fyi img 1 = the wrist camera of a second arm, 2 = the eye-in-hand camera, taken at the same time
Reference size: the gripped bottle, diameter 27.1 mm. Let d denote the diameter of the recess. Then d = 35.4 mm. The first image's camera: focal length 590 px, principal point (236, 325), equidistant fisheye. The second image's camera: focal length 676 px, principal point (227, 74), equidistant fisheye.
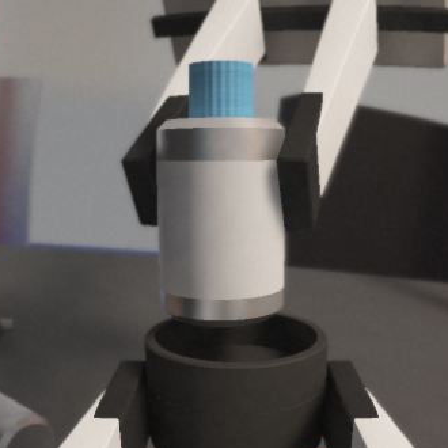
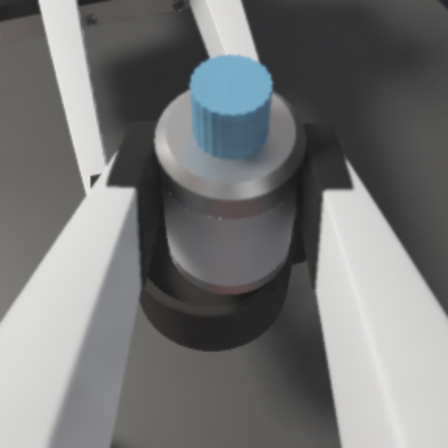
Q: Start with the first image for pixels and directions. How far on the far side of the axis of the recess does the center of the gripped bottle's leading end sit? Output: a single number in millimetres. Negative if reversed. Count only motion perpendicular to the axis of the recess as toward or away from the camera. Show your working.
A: The first image: leading end at (222, 311), recess at (236, 333)
The second image: leading end at (229, 244), recess at (210, 237)
Let g be the gap along the axis, d the offset away from the first image's camera, and s the offset to the right in the first image
s ≈ -3.1 mm
In the first image it looks 4.9 mm out along the axis: 0.95 g + 0.31 d = 4.9
In the second image it looks -1.5 mm out along the axis: 0.49 g - 0.85 d - 0.21 s = -1.5
Solving: g = 3.6 mm, d = 4.6 mm
Answer: 4.6
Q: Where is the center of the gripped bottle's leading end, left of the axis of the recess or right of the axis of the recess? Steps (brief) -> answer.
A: Leading end at (222, 311), recess at (236, 333)
Gap along the axis ≈ 3.6 mm
Pushed straight in, it lands at (222, 327)
Its miss has a component of 14.0 px left
Scale that way ≈ 4.53 px/mm
Offset = 14.0 / 4.53 = 3.1 mm
Answer: left
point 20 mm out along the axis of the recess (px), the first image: (236, 242)
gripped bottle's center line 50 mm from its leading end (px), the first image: (220, 82)
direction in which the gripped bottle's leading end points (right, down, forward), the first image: [0.00, 0.95, 0.30]
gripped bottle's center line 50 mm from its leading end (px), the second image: (231, 99)
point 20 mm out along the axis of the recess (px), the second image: (209, 191)
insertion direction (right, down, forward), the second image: [0.00, 0.68, 0.73]
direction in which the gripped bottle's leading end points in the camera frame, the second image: [0.00, 0.68, 0.73]
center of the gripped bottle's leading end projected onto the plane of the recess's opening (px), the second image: (228, 251)
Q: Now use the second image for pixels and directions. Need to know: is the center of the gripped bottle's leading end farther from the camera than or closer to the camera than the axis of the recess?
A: closer
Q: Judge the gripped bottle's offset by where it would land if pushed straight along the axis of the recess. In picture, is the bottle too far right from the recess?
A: Yes
